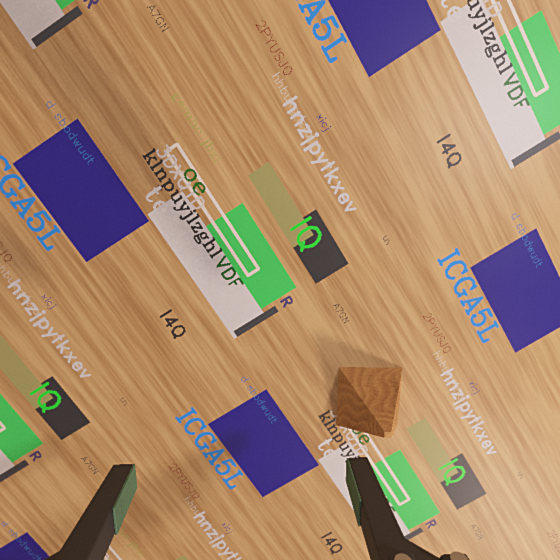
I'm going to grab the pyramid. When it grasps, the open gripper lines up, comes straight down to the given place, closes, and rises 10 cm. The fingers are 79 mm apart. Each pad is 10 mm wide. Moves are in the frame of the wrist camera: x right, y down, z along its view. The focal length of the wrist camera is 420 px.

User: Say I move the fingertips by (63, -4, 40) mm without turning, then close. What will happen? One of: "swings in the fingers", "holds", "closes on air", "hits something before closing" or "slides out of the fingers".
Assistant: holds

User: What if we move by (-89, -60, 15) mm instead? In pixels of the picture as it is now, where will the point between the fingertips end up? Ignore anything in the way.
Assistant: (28, 310)

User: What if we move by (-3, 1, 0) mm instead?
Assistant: (232, 475)

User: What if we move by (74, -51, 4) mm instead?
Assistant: (433, 336)
